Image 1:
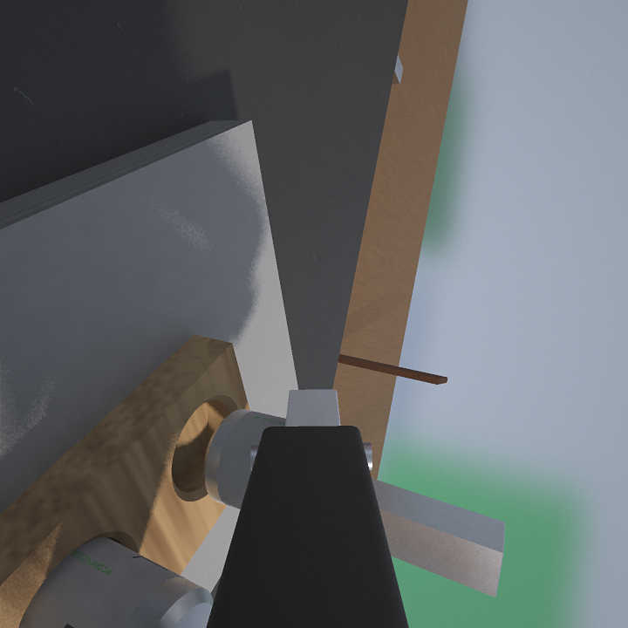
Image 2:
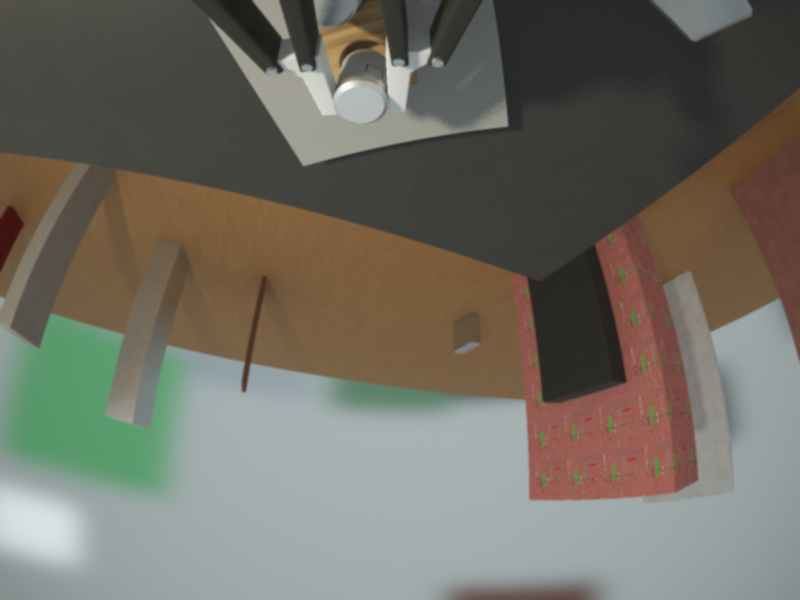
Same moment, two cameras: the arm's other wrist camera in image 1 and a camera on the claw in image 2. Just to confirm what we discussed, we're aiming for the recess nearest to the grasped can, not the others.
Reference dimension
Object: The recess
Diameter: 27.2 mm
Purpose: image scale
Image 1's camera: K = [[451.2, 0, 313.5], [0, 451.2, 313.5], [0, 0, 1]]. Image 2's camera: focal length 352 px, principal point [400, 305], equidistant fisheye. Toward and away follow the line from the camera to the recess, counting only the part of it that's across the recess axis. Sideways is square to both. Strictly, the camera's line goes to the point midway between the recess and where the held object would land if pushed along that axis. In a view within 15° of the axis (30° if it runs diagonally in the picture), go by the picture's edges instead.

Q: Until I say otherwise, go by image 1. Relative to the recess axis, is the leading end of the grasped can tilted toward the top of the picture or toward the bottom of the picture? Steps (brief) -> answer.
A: Leading end at [226, 452]
10 mm back along its center line: [256, 460]
If it were straight, that would be at [255, 463]
The difference has a component of 2.3 px toward the top of the picture
At about 3.78 px/mm, that's 2.3 / 3.78 = 0.6 mm
Its tail end leans asin(0.6 / 10) = 3° that way, so its leading end points toward the bottom of the picture
So: down

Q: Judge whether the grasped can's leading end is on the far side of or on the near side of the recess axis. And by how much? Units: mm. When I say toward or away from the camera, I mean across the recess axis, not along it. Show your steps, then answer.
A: Image 1: leading end at [226, 452], recess at [209, 447]
Image 2: leading end at [365, 67], recess at [367, 63]
Let g be the gap along the axis, d the offset away from image 1's camera, and s the offset downward in image 1
s ≈ -0.2 mm
In image 1 it looks 5.2 mm out along the axis: 0.84 g + 0.54 d = 5.2
In image 2 it looks 2.7 mm out along the axis: 0.42 g + 0.8 d - 0.43 s = 2.7
Solving: g = 6.2 mm, d = 0.0 mm
So: 0.0 mm
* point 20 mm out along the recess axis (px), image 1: [267, 467]
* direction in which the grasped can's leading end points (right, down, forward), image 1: [-0.92, -0.12, 0.37]
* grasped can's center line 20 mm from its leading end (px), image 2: [363, 85]
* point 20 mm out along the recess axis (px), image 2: [363, 78]
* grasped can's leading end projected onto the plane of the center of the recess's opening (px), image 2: [367, 63]
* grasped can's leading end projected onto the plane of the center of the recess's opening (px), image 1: [209, 446]

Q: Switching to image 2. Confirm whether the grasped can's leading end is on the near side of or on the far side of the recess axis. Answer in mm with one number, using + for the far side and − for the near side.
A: +0.2
